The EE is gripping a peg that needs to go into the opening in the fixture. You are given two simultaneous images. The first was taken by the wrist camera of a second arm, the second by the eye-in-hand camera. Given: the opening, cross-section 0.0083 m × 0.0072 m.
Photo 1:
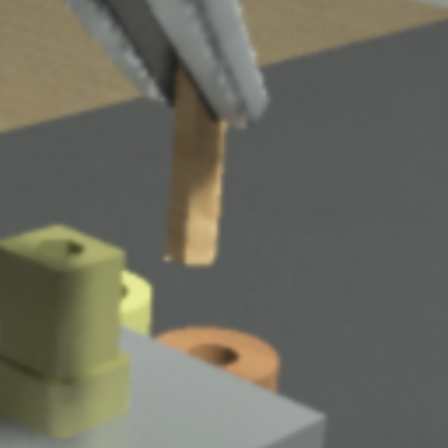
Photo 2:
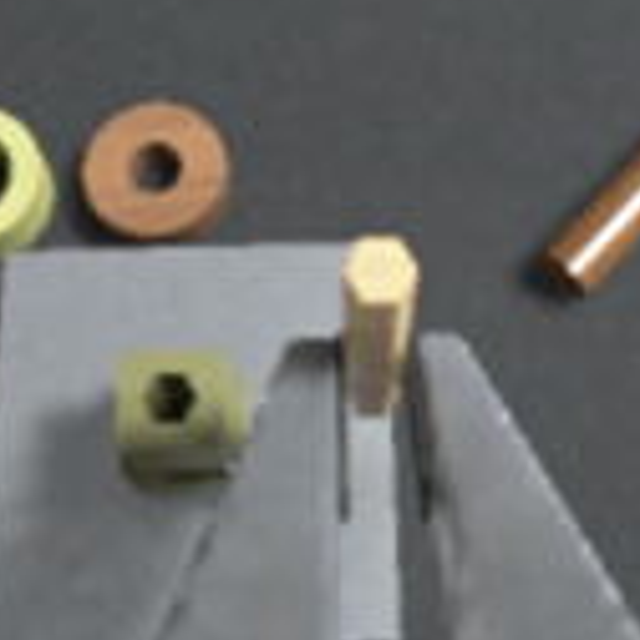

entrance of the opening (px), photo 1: [60, 247]
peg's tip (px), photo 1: [190, 257]
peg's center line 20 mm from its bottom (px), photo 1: [200, 120]
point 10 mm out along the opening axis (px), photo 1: [62, 186]
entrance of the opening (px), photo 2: [169, 398]
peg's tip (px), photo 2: [370, 395]
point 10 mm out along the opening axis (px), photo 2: [160, 382]
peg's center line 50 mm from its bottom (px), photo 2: [378, 290]
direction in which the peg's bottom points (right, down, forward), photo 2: [0.00, 0.43, 0.90]
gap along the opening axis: 8.0 mm
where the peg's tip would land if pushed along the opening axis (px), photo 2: [369, 408]
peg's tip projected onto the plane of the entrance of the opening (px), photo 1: [186, 309]
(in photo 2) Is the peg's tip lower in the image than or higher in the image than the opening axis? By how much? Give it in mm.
lower, 1.4 mm
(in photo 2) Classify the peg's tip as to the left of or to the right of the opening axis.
right
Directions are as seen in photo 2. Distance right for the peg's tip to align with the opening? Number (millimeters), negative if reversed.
-28.3
